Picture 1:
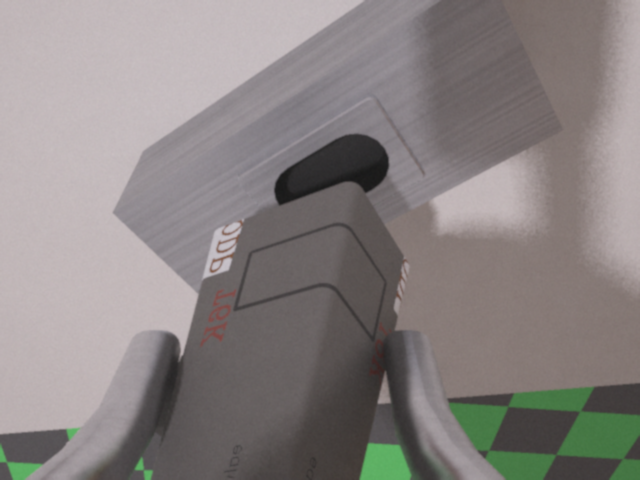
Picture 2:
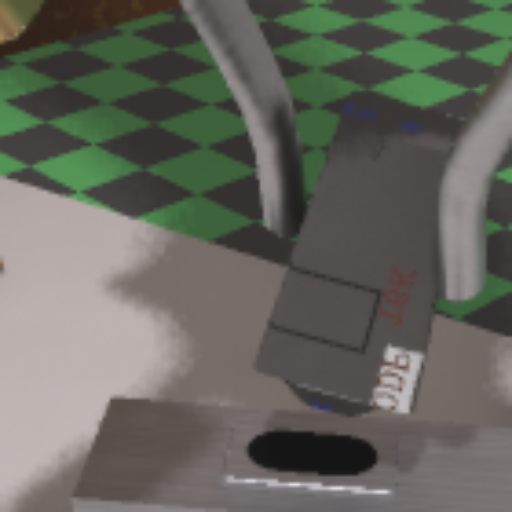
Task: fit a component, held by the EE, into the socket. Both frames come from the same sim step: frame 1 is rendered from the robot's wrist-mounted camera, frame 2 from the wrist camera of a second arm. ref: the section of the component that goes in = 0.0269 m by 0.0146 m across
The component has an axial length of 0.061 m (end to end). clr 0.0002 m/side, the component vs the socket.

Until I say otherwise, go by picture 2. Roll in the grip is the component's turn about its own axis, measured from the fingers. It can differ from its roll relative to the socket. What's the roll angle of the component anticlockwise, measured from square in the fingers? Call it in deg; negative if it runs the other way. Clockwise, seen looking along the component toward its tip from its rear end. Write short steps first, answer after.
Across its tip, its midline runs from [299, 393] to [361, 410]
Square in the fingers, that would run from [306, 386] to [355, 418]
So it's rolled about 30° anticlockwise
Final answer: 30
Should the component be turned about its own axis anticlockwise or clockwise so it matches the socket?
Anticlockwise
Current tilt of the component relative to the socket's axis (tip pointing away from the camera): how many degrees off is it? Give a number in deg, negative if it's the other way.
1
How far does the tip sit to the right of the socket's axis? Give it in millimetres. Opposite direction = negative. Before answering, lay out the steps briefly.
Tip at [330, 402], socket at [312, 452]
Gap along the axis ≈ 12.7 mm
Pushed straight in, it lands at [327, 453]
Its miss has a component of 15.6 px to the right
Scale that way ≈ 4.81 px/mm
Offset = 15.6 / 4.81 = 3.2 mm
Final answer: 3.2
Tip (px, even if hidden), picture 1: [318, 219]
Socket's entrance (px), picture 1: [330, 178]
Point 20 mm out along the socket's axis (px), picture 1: [331, 232]
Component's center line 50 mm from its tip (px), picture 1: [264, 439]
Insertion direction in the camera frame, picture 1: [0.00, -0.60, 0.80]
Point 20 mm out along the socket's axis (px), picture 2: [315, 370]
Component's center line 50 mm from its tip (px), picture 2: [392, 177]
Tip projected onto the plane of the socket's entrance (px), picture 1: [319, 186]
